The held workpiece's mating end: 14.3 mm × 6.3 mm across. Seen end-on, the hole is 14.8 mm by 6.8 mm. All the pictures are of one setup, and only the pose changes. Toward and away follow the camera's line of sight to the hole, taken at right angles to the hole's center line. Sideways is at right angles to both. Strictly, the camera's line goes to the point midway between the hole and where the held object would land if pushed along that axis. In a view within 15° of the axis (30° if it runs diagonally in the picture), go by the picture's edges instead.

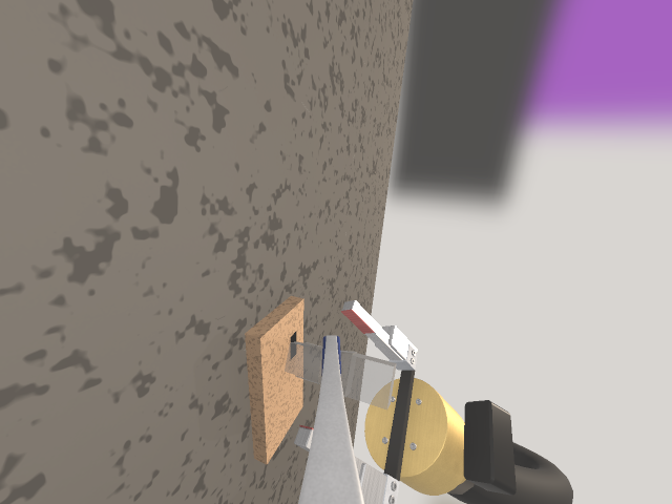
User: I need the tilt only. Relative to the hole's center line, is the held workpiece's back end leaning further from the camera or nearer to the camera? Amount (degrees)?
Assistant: 2° nearer
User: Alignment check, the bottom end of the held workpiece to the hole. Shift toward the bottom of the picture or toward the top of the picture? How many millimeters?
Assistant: 5.4 mm up
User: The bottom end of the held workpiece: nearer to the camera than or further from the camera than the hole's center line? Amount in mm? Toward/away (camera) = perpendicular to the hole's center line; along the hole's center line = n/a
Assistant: 5.5 mm nearer
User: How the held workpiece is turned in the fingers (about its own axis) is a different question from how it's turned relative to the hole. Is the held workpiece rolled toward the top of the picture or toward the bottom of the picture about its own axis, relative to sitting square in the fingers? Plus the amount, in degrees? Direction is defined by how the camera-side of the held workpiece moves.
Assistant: 28° up
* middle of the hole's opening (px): [293, 345]
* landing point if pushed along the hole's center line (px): [286, 354]

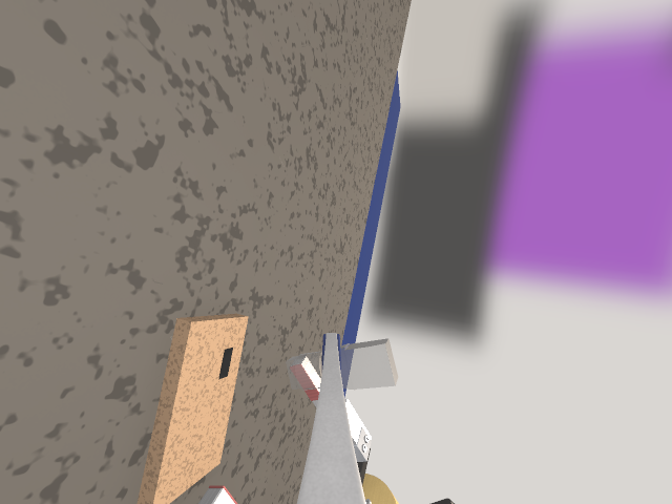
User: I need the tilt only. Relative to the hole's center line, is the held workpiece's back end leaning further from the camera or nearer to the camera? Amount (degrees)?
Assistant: 11° nearer
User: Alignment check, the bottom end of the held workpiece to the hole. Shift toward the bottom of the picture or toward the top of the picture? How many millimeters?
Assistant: 4.5 mm down
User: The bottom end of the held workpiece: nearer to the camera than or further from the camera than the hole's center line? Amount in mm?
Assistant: 12.6 mm further
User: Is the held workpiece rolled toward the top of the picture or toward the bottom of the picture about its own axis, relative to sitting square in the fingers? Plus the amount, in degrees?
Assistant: 18° up
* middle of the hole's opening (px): [226, 363]
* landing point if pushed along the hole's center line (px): [242, 358]

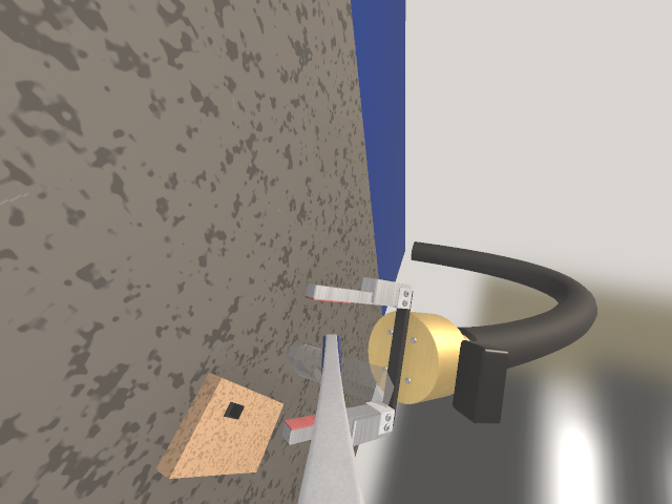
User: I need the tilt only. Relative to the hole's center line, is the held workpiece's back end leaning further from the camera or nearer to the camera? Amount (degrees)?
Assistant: 11° nearer
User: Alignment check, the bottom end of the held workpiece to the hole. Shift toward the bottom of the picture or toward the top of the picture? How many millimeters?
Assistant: 33.6 mm down
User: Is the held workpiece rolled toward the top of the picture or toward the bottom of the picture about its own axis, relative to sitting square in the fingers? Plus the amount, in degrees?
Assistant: 29° down
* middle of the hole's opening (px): [234, 411]
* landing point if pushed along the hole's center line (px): [261, 345]

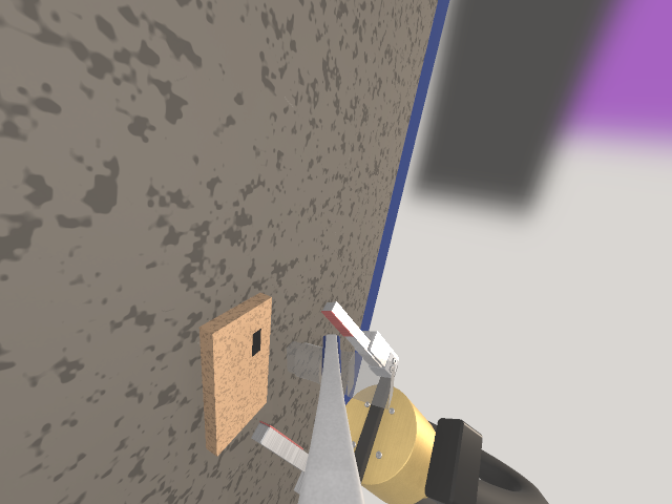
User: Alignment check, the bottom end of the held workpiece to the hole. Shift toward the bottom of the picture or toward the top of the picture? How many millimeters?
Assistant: 1.2 mm down
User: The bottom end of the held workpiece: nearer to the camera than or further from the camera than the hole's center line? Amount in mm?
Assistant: 1.1 mm further
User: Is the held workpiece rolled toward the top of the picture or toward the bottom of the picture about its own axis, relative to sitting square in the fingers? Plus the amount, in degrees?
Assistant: 1° up
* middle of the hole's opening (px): [256, 342]
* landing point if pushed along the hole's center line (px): [258, 341]

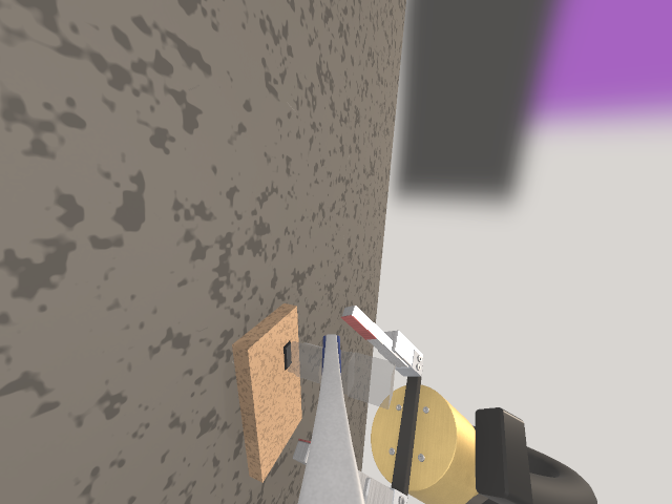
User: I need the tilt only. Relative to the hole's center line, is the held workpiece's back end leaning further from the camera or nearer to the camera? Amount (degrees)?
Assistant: 0°
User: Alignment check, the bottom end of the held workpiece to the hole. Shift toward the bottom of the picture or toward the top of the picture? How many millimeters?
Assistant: 0.0 mm
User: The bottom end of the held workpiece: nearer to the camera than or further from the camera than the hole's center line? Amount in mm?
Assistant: 0.0 mm
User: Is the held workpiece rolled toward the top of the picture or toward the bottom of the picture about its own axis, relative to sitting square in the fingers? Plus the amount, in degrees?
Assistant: 0°
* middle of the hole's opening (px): [287, 355]
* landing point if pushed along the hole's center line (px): [287, 355]

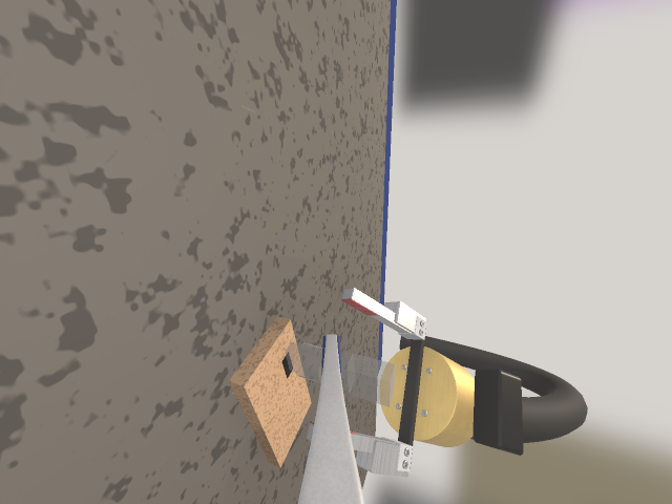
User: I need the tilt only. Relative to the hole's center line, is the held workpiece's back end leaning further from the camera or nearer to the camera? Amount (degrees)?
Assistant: 0°
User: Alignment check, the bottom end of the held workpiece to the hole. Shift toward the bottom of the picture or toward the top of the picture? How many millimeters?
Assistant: 4.7 mm down
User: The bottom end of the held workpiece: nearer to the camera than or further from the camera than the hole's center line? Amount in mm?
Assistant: 7.5 mm nearer
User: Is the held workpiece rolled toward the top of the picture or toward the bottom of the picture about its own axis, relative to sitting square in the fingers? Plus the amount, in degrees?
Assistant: 14° down
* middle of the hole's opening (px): [287, 365]
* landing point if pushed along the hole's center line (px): [284, 354]

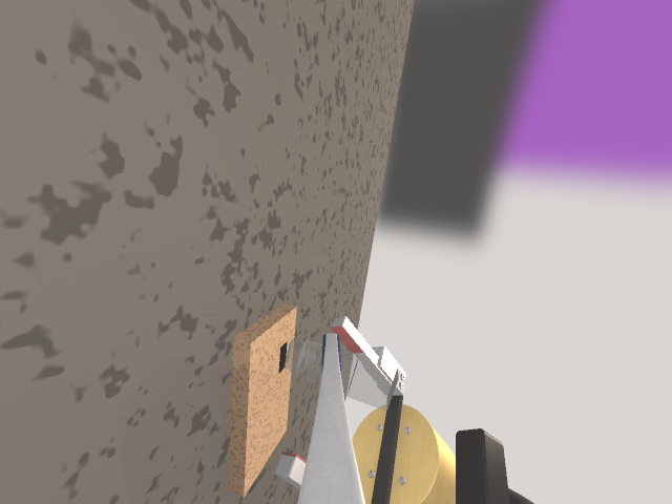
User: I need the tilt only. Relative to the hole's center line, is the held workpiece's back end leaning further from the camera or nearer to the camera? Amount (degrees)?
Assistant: 11° further
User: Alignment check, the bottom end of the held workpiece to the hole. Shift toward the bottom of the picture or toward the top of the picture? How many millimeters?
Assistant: 3.1 mm down
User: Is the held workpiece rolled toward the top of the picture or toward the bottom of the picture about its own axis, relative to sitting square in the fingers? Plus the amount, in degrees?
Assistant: 5° up
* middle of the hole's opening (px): [283, 357]
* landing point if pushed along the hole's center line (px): [284, 351]

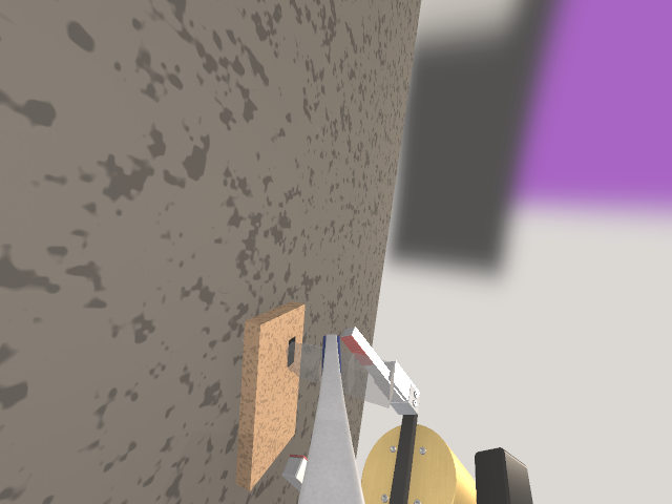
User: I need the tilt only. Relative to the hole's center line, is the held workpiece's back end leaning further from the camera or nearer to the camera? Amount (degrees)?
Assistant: 0°
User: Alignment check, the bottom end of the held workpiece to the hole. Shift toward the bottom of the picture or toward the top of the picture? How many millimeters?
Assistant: 2.2 mm up
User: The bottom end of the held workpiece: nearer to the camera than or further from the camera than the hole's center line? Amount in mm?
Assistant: 0.4 mm nearer
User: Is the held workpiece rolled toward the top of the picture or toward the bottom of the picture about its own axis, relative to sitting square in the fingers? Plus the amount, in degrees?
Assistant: 7° down
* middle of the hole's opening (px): [291, 351]
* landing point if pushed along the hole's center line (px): [289, 355]
